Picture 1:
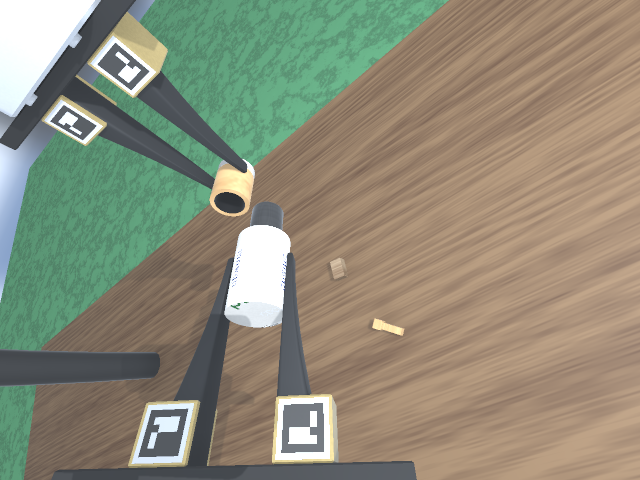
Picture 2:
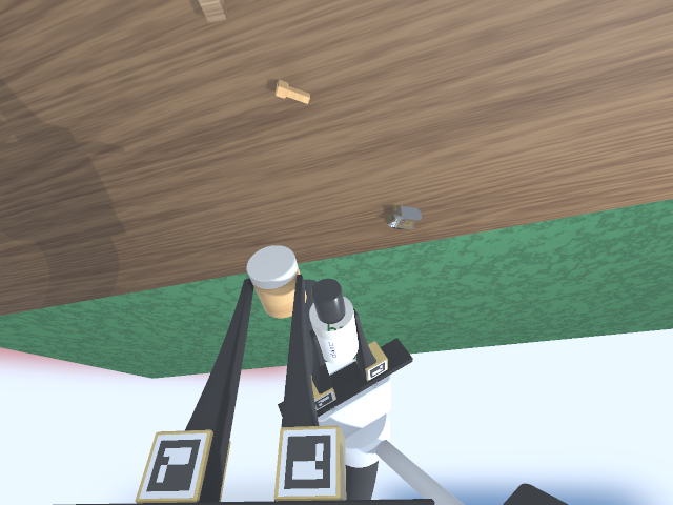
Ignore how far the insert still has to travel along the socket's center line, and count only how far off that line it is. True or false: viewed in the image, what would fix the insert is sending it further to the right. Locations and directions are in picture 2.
False
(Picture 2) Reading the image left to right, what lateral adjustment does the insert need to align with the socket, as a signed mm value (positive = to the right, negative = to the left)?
-20.2 mm
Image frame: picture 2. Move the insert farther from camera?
No
